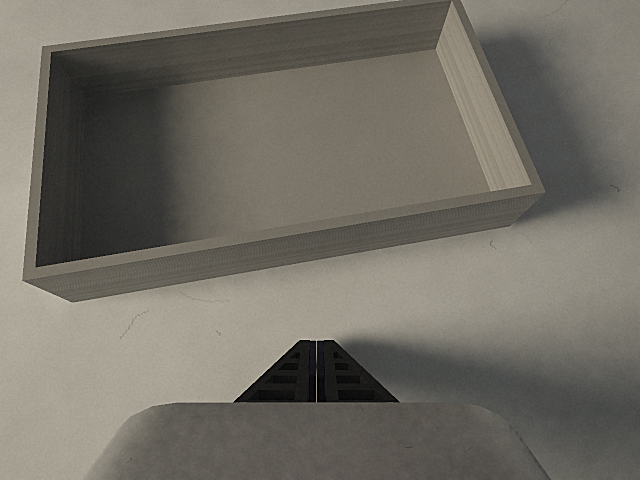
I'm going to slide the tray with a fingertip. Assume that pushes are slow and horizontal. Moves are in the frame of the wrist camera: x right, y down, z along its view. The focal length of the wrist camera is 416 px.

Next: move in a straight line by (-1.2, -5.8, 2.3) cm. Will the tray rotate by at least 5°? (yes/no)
no

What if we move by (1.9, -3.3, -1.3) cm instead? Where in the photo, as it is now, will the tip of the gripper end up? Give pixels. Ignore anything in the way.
(371, 270)

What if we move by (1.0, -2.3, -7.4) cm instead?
(364, 343)
